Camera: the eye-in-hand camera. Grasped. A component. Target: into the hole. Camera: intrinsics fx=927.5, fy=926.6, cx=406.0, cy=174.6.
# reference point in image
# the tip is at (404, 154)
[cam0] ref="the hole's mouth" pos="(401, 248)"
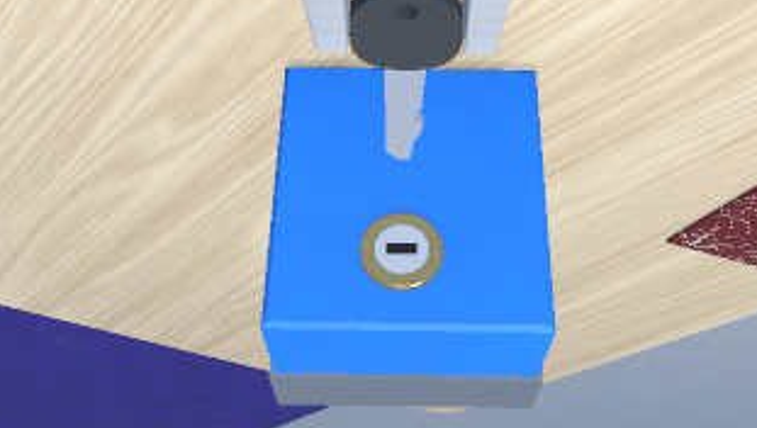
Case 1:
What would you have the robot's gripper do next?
It's lined up and straight, so push it straight in.
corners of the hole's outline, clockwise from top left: (386, 243), (417, 243), (417, 254), (385, 254)
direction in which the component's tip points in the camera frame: [-0.01, 0.51, 0.86]
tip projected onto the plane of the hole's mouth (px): (402, 248)
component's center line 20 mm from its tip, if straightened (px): (405, 97)
